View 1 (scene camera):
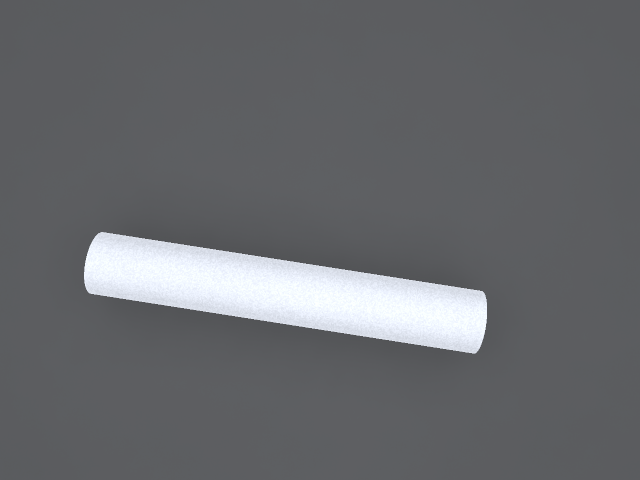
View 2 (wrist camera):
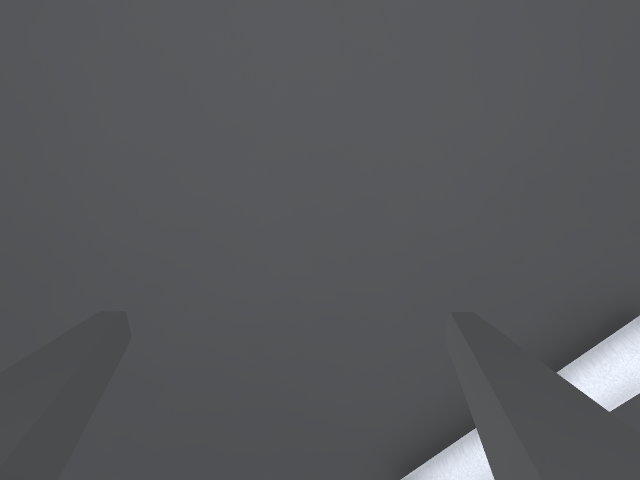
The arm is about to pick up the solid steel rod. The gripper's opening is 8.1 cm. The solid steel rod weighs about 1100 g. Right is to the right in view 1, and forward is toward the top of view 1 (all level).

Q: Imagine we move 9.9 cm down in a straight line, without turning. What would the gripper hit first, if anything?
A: Nothing
